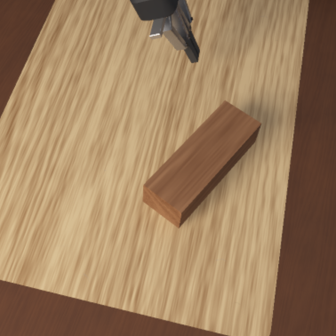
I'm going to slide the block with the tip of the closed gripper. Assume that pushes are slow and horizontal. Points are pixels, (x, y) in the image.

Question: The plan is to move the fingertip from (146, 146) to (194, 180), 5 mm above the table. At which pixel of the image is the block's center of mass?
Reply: (202, 162)

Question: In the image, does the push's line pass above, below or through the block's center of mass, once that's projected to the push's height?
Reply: Below it

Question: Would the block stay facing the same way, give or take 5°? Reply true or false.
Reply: false
